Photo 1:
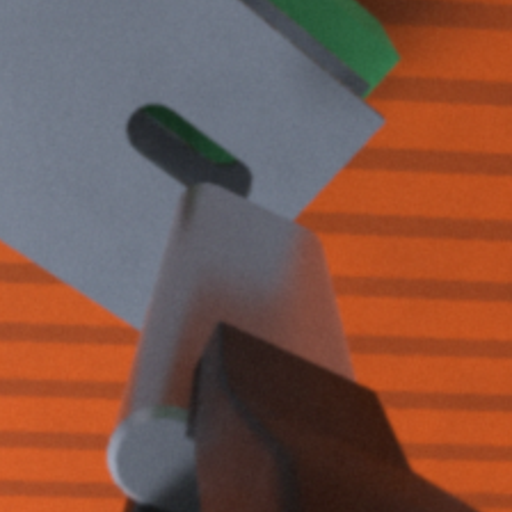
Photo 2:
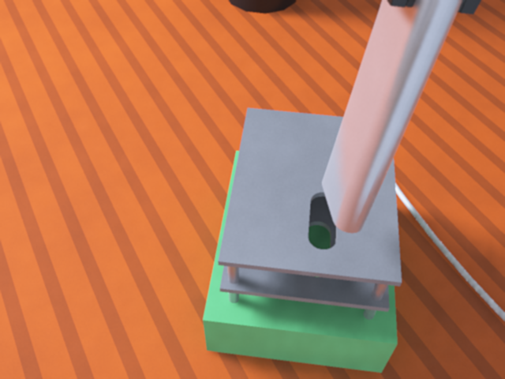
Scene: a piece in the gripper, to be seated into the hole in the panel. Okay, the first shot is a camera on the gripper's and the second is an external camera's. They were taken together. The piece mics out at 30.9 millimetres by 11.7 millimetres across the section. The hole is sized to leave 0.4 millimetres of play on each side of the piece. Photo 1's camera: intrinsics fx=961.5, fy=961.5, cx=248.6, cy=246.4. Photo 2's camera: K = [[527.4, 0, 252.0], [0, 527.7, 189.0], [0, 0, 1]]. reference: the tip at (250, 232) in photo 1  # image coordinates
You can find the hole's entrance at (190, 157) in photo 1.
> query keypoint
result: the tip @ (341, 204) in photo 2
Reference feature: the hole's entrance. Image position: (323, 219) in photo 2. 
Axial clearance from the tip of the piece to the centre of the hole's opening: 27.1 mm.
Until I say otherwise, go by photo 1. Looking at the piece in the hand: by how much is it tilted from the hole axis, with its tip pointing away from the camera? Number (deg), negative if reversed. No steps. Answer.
10
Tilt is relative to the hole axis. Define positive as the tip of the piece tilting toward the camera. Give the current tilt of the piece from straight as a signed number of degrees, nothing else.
-10
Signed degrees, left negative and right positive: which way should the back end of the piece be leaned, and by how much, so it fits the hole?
+2°
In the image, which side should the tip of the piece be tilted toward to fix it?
Left
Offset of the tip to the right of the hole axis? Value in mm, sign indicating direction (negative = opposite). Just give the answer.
12.1
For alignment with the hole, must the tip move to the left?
yes
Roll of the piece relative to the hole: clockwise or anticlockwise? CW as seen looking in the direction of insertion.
anticlockwise
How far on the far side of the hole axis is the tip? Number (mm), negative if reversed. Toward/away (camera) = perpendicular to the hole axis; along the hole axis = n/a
4.5
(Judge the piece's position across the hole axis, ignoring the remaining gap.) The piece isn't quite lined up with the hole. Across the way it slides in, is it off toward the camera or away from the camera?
away
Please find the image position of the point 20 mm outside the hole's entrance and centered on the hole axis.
(188, 196)
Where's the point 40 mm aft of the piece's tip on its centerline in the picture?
(250, 305)
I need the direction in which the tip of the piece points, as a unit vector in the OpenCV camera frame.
[0.00, -0.30, 0.95]
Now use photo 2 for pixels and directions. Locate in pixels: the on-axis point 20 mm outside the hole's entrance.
(329, 191)
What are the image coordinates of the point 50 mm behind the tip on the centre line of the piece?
(382, 96)
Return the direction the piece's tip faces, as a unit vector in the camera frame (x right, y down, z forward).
[-0.15, 0.72, 0.68]
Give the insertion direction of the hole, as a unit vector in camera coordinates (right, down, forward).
[-0.02, 0.63, 0.77]
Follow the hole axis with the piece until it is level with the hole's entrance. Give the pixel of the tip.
(331, 243)
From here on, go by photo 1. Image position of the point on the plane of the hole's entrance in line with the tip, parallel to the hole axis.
(246, 176)
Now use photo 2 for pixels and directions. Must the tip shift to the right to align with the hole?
no
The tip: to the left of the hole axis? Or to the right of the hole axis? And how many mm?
right, 5.9 mm
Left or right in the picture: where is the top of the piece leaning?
Right
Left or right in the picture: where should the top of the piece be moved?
Left
